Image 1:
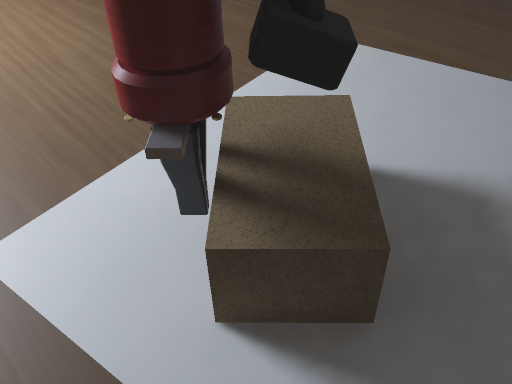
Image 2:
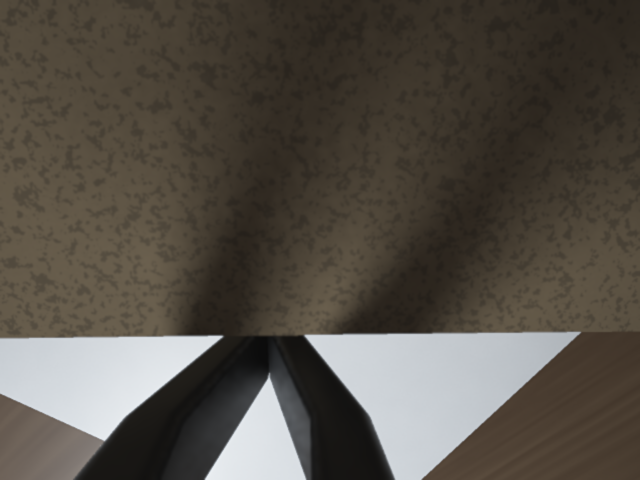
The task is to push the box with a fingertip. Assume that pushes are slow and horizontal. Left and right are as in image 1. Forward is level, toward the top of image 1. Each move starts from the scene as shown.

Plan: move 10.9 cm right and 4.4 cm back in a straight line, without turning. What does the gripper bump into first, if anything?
The box

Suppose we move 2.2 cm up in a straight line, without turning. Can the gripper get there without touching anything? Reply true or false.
true

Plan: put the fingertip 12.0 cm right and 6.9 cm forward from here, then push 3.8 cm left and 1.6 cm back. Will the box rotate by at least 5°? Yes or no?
Yes
